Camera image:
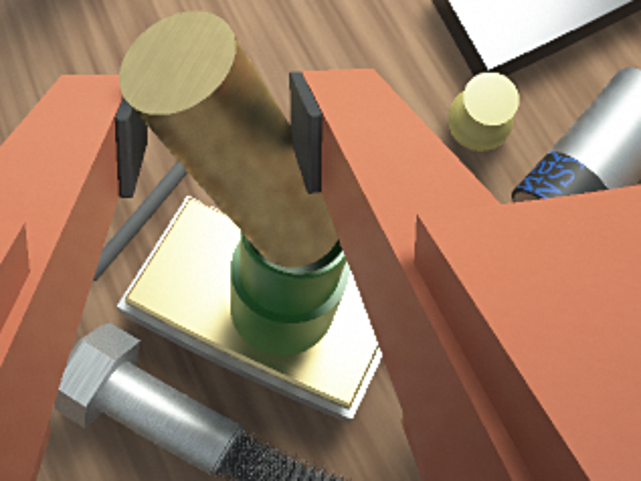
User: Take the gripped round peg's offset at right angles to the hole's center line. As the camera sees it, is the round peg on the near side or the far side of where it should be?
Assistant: the near side
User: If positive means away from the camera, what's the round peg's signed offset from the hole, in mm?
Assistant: -3 mm
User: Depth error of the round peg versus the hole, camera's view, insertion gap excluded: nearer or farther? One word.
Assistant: nearer
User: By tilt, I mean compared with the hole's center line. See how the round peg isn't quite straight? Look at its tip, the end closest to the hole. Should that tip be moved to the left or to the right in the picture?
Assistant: Left
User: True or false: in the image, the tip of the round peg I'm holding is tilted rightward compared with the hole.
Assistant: True
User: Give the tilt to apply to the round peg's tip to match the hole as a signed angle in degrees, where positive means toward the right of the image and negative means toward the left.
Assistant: -21°
